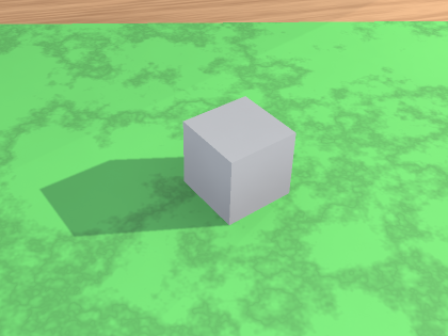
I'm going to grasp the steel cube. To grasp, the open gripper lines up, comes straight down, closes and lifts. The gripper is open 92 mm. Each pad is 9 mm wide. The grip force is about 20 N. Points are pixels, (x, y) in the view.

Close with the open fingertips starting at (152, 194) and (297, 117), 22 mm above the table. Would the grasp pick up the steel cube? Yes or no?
Yes
